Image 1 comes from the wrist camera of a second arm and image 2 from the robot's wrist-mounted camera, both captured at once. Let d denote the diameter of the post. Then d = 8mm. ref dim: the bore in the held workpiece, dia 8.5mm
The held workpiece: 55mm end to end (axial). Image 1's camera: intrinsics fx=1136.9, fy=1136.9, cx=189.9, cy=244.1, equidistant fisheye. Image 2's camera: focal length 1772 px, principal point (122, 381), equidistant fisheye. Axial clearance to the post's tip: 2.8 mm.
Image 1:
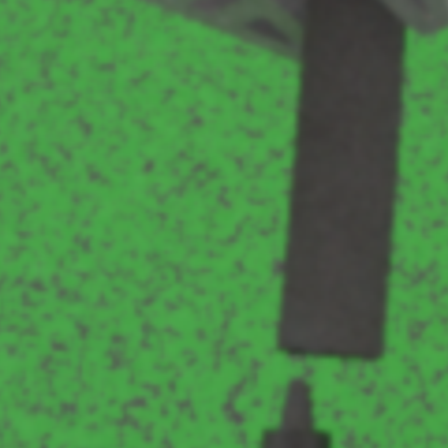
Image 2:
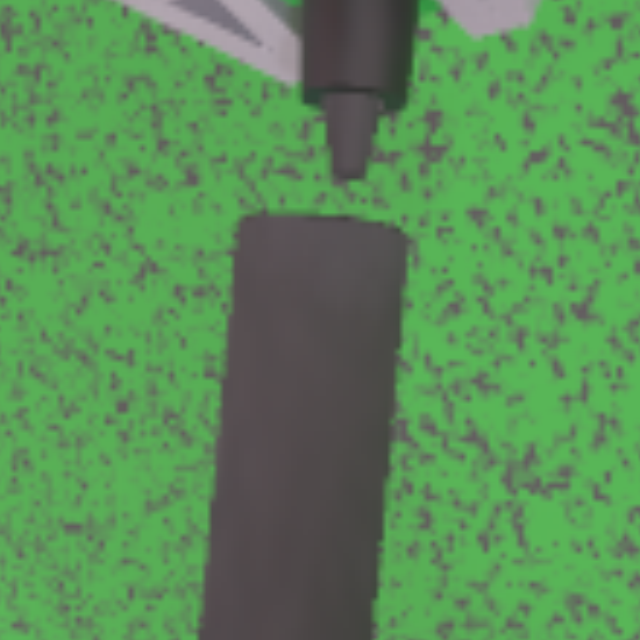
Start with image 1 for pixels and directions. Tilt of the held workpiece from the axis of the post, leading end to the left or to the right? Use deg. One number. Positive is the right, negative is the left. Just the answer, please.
-2.8
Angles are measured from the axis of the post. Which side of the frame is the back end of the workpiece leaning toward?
Right
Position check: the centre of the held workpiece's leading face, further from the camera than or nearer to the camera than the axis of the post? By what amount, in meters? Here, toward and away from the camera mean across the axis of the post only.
0.0015 m further
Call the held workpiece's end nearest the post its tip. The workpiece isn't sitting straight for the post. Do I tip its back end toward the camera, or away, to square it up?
Toward
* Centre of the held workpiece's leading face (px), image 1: (329, 355)
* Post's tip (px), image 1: (299, 381)
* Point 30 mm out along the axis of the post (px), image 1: (309, 95)
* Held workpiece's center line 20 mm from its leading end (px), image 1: (345, 168)
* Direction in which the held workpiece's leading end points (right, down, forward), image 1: [-0.10, 0.99, -0.14]
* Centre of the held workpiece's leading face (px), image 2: (323, 225)
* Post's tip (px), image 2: (348, 175)
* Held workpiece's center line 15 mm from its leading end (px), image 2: (303, 451)
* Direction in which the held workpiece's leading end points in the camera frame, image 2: [0.09, -1.00, 0.03]
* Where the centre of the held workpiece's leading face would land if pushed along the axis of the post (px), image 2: (326, 184)
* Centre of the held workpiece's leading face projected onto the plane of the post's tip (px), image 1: (328, 382)
